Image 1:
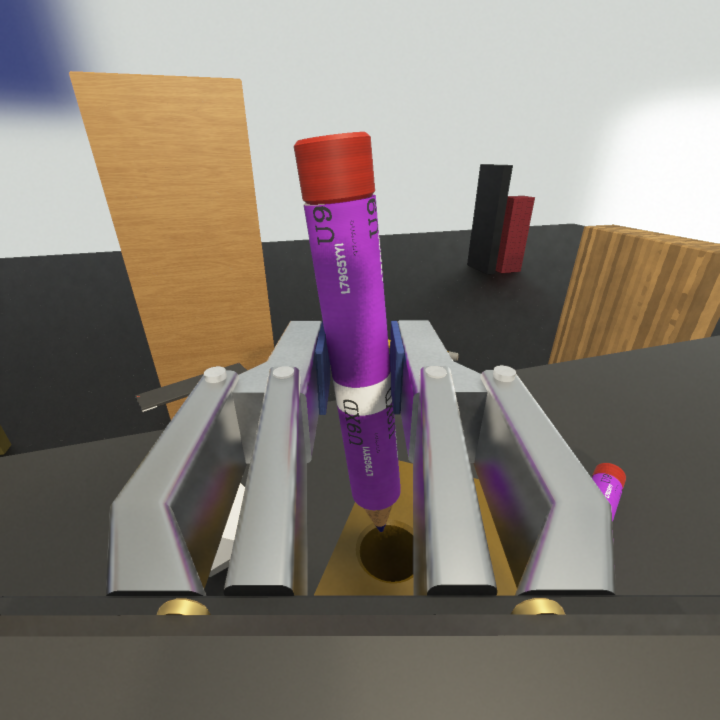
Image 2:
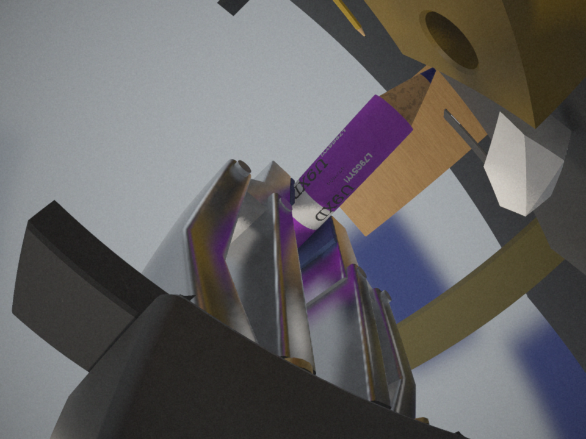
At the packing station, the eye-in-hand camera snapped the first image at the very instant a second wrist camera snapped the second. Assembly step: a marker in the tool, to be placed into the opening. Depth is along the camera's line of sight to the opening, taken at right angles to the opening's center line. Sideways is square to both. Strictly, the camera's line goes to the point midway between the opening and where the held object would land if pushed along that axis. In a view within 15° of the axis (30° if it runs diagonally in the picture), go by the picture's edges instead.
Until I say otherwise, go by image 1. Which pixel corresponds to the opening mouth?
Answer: x=390, y=548
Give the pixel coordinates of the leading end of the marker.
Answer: x=381, y=530
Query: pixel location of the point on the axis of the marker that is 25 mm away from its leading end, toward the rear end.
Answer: x=375, y=484
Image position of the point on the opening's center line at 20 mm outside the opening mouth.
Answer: x=392, y=515
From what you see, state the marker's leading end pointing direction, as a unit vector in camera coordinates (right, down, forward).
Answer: [0.11, 0.88, 0.46]
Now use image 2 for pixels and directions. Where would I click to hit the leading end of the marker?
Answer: x=434, y=69
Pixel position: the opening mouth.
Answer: x=448, y=43
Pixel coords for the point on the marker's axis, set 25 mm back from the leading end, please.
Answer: x=388, y=117
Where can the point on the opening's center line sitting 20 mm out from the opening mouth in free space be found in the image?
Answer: x=409, y=75
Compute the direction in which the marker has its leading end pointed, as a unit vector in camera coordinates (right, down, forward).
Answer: [0.63, -0.68, -0.38]
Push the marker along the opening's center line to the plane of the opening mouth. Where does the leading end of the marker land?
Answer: x=453, y=52
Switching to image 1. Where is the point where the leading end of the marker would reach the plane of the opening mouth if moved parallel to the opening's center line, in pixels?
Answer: x=380, y=547
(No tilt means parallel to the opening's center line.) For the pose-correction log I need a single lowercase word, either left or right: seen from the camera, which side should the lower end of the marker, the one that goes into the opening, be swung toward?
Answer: left
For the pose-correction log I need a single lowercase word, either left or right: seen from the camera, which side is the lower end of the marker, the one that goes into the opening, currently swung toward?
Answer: right
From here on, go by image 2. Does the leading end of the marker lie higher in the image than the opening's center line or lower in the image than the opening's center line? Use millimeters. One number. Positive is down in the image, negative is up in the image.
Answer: 3.7
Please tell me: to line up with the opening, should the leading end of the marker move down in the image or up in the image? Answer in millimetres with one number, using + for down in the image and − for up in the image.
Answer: -3.7
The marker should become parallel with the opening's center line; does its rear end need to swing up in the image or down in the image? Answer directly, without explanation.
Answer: Up
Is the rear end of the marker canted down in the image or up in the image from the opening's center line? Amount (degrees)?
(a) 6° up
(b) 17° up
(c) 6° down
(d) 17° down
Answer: c
